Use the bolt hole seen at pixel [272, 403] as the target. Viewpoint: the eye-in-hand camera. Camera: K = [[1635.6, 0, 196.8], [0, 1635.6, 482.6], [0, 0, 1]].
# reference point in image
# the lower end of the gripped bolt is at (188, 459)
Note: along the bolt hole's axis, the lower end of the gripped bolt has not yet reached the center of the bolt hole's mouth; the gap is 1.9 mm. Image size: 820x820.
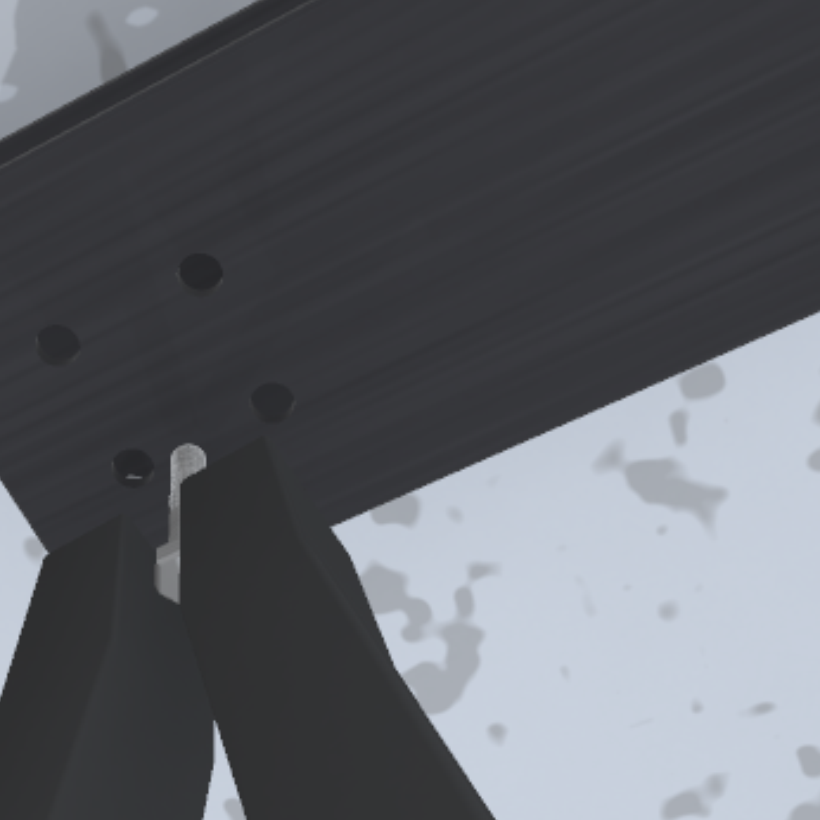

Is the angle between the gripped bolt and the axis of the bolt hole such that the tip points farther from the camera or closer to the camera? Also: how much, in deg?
2 deg closer
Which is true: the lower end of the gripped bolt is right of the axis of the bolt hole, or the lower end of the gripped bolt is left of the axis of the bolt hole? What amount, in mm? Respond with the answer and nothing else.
7 mm left
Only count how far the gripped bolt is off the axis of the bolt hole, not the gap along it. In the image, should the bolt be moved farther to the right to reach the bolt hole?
Yes
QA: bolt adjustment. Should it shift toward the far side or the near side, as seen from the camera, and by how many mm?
Near side, 5 mm
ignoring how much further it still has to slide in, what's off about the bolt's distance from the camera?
it's too far
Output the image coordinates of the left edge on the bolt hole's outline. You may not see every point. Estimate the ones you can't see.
(250, 401)
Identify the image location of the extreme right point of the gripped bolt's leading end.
(206, 460)
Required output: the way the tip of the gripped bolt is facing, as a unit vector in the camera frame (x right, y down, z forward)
[0.00, -0.48, 0.88]
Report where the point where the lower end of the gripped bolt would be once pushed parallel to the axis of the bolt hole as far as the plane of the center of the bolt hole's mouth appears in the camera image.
(189, 449)
